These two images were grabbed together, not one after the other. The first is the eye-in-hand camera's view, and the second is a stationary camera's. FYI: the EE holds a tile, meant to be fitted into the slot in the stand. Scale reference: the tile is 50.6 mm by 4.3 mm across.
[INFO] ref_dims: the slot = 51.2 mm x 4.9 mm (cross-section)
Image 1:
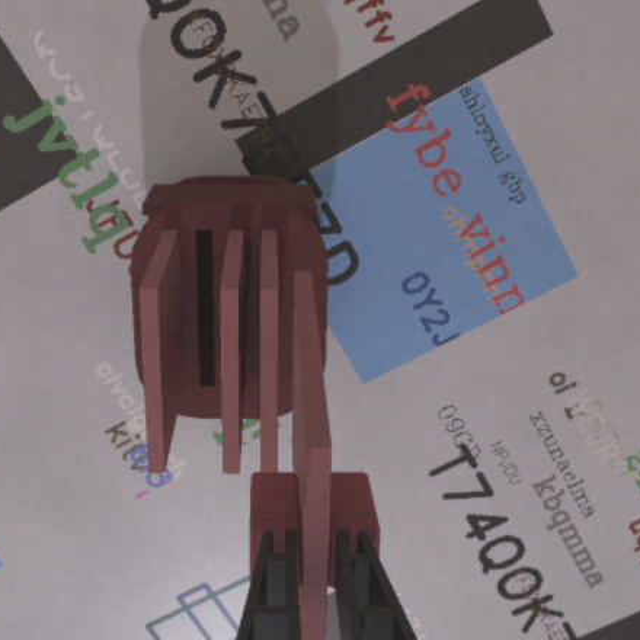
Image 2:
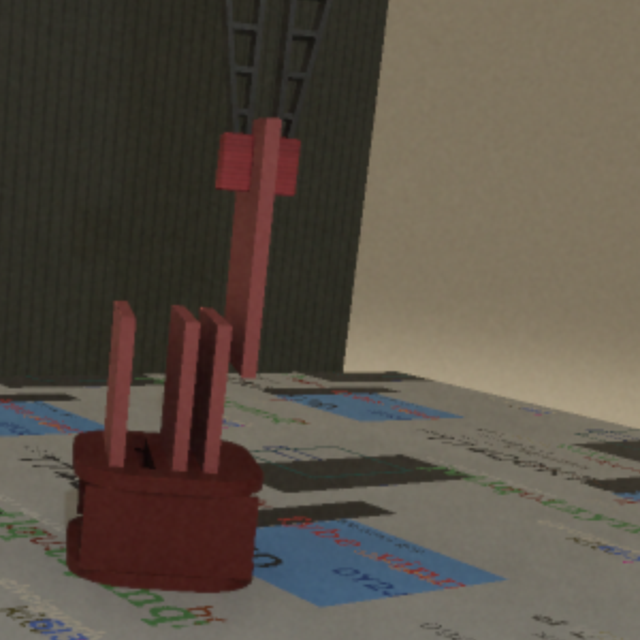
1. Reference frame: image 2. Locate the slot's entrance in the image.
(142, 451)
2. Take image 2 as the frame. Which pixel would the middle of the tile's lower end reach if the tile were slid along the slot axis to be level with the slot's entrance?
(227, 457)
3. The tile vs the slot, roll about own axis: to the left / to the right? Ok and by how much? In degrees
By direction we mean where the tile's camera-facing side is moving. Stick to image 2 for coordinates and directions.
0 deg
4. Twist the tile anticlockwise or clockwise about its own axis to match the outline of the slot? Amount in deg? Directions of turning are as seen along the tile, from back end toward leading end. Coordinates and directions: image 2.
0 deg
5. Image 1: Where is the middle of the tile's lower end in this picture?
(301, 360)
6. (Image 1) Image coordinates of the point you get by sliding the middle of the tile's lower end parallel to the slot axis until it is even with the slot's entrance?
(296, 313)
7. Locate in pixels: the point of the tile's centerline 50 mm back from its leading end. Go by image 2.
(253, 203)
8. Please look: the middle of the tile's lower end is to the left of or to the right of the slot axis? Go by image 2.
right
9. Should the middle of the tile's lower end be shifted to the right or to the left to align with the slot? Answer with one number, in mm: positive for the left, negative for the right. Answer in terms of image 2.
27.5
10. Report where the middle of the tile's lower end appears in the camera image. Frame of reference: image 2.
(237, 364)
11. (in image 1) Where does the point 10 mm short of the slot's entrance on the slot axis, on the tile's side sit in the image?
(202, 324)
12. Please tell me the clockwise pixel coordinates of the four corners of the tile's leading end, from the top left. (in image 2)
(221, 351), (234, 352), (255, 379), (241, 378)
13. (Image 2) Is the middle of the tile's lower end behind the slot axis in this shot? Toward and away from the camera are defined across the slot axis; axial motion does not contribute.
yes
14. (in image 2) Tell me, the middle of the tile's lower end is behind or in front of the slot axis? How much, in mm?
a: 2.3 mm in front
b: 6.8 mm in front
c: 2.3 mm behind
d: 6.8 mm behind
c
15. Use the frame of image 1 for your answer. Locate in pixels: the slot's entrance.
(205, 310)
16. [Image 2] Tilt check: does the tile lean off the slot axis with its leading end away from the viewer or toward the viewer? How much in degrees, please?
away, 1 deg
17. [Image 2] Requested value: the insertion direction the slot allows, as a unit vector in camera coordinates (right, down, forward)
[-0.09, 0.97, 0.23]
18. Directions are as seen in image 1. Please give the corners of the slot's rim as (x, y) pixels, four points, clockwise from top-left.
(195, 229), (212, 229), (215, 386), (199, 386)
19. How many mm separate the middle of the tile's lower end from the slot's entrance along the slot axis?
30.3 mm
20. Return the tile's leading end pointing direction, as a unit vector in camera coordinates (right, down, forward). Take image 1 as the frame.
[0.02, -0.29, 0.96]
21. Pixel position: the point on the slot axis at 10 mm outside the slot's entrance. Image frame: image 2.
(145, 420)
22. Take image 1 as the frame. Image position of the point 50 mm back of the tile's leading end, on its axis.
(309, 481)
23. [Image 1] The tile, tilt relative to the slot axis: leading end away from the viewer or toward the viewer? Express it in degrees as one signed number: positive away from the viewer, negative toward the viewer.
-1
